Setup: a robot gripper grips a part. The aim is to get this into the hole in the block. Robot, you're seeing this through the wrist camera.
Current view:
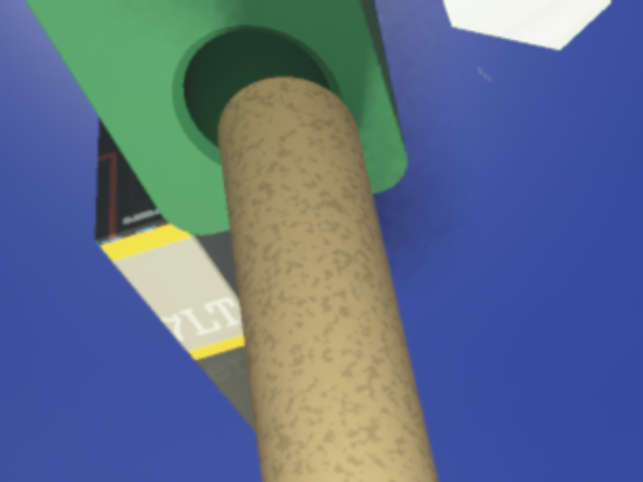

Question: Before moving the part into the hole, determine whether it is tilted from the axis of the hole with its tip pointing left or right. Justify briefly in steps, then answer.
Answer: Tip at (290, 142)
50 mm back along its center line: (324, 330)
If it were straight, that would be at (312, 327)
The difference has a component of 11.6 px right
At about 5.86 px/mm, that's 11.6 / 5.86 = 2.0 mm
Its back end leans asin(2.0 / 50) = 2° that way, so its tip points left
So: Left
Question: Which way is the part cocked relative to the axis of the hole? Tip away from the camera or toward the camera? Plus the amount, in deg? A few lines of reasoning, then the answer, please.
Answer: Tip at (290, 142)
50 mm back along its center line: (324, 330)
If it were straight, that would be at (312, 327)
The difference has a component of 4.4 px away from the camera
At about 4.12 px/mm, that's 4.4 / 4.12 = 1.1 mm
Its back end leans asin(1.1 / 50) = 1° that way, so its tip points toward the camera
So: 1° toward
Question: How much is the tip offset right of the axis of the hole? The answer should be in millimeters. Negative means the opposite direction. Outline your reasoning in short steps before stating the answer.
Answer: Tip at (290, 142), hole at (260, 107)
Gap along the axis ≈ 2.2 mm
Pushed straight in, it lands at (289, 134)
Its miss has a component of 26.1 px right
Scale that way ≈ 5.25 px/mm
Offset = 26.1 / 5.25 = 5.0 mm
So: +5.0
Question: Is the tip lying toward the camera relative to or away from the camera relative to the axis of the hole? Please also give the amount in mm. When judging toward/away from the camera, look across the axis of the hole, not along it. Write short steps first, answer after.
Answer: Tip at (290, 142), hole at (260, 107)
Gap along the axis ≈ 2.2 mm
Pushed straight in, it lands at (289, 134)
Its miss has a component of 26.8 px away from the camera
Scale that way ≈ 4.68 px/mm
Offset = 26.8 / 4.68 = 5.7 mm
So: 5.7 mm away
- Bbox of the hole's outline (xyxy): [183, 36, 333, 169]
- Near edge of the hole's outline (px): (251, 36)
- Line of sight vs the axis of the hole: 34°
